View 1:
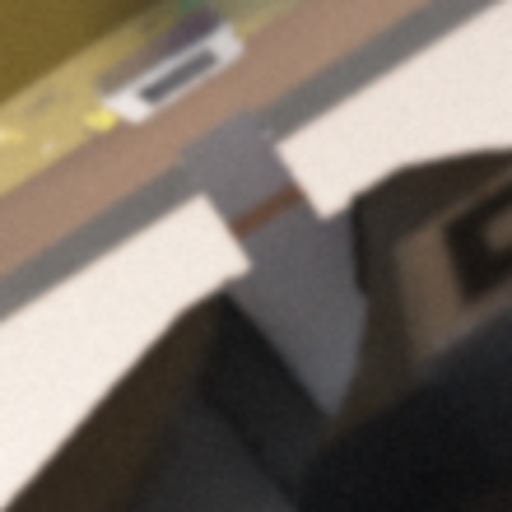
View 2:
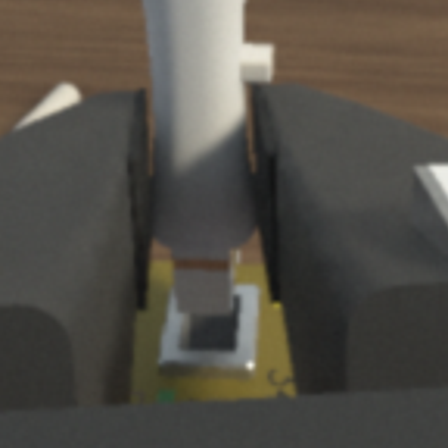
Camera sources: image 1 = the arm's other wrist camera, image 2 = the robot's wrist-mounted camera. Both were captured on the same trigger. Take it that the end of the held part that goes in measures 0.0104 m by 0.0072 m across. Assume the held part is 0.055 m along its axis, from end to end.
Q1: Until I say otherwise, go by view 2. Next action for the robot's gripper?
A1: It's lined up and straight, so push it straight in.

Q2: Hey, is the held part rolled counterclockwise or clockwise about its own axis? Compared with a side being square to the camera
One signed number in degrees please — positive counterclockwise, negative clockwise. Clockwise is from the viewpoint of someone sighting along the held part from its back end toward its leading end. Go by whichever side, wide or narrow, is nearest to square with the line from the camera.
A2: -7.0

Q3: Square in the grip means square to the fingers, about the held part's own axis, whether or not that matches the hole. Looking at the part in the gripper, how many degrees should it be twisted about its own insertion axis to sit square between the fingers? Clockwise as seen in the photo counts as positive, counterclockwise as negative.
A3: -7.0°

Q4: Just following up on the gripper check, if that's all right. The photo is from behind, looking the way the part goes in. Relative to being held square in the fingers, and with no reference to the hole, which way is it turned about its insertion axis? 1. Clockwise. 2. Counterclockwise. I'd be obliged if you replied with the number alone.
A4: 1
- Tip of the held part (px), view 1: (217, 133)
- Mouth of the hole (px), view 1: (179, 77)
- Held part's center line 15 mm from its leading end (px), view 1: (310, 275)
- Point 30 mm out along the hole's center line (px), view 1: (363, 362)
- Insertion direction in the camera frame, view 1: [-0.54, -0.84, 0.01]
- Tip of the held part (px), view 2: (207, 287)
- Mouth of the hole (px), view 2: (210, 321)
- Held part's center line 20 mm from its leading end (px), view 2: (201, 161)
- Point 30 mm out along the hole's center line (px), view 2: (203, 133)
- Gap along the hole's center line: 6.1 mm
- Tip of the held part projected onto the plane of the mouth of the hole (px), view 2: (208, 322)
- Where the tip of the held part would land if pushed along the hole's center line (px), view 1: (180, 76)

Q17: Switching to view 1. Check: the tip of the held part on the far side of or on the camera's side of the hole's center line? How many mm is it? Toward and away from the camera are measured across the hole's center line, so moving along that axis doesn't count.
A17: 0.2 mm to the camera's side

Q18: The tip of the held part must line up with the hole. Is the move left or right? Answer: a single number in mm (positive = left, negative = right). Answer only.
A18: 0.2

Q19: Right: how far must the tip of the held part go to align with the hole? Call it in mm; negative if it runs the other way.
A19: -0.2
